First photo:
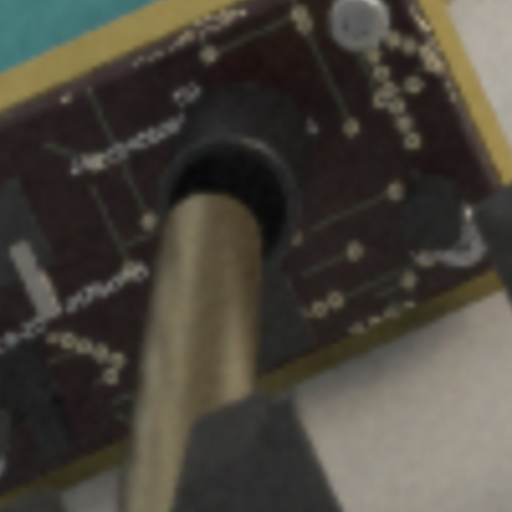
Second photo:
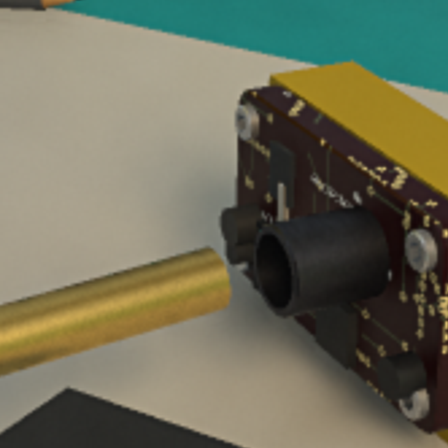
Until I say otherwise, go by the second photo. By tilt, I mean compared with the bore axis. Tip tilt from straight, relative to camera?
3° away from the camera.
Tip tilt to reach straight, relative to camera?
3° toward the camera.
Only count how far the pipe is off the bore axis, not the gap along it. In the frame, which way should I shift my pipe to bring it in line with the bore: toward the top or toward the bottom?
bottom
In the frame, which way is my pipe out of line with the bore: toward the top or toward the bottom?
top
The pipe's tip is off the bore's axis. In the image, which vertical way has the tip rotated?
Up
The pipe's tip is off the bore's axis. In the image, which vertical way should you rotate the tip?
Down
